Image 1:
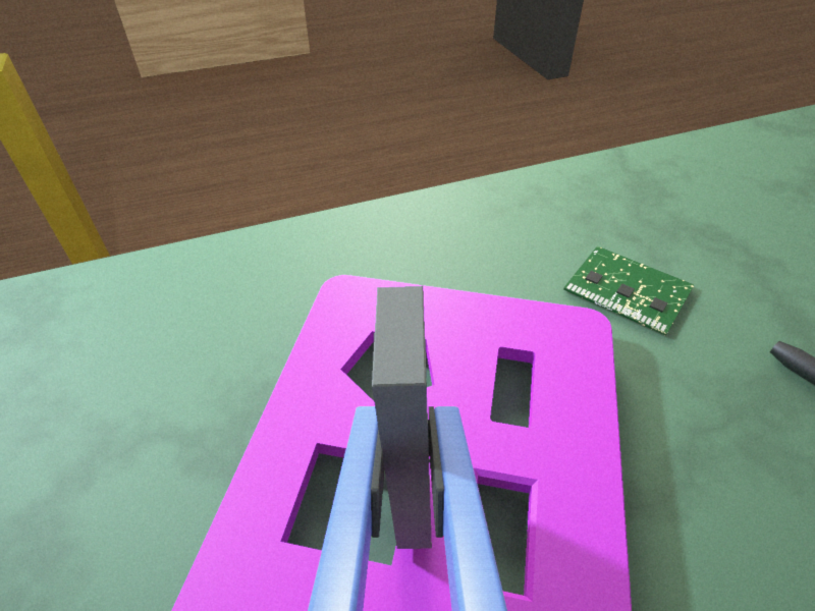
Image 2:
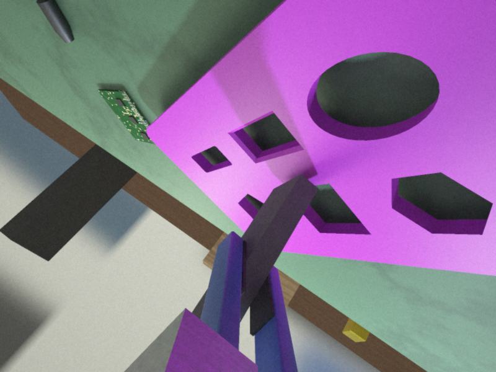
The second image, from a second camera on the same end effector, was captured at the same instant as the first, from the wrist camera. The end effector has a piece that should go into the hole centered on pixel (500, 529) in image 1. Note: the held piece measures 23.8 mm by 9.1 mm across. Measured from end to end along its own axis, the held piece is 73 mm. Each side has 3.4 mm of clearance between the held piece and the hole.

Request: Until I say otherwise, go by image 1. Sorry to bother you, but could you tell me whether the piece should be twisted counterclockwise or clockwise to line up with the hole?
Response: Clockwise
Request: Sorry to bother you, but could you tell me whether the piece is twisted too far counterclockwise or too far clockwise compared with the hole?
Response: Counterclockwise
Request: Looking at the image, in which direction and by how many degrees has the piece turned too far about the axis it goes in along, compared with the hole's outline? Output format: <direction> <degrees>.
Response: counterclockwise 12
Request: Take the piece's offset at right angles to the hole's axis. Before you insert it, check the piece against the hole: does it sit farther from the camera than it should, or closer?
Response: Farther
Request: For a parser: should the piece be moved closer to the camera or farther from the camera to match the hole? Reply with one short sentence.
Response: It should be moved closer to the camera.
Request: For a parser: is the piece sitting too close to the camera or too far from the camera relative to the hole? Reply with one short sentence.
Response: It is too far from the camera.
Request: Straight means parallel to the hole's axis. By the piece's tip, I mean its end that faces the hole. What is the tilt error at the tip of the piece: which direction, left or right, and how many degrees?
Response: Right, 2°
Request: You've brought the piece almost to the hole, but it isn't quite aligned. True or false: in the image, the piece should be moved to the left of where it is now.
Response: False
